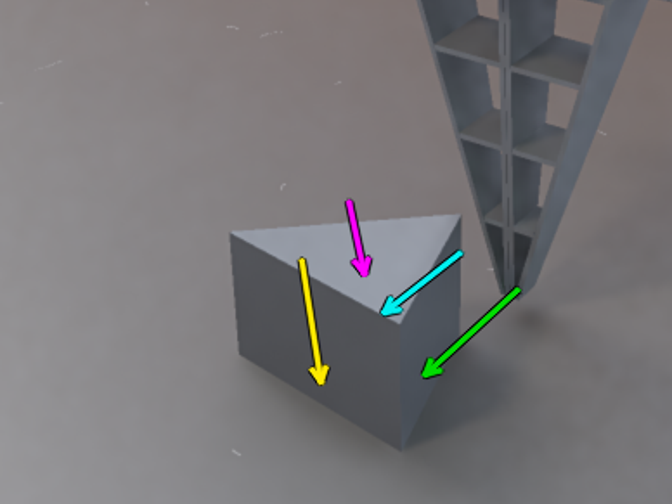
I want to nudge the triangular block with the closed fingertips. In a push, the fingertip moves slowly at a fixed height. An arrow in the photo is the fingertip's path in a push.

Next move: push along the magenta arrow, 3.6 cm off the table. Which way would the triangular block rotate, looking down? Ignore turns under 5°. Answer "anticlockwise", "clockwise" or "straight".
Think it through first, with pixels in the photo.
The push goes from [349, 202] to [364, 273].
In the photo, it goes mostly down.
The center of mass is at [364, 318]. Projected to the push's height, it's at [363, 274].
The push's line passes through the center of mass.
Pushing down, through the center of mass, slides it with almost no turn.
Answer: straight
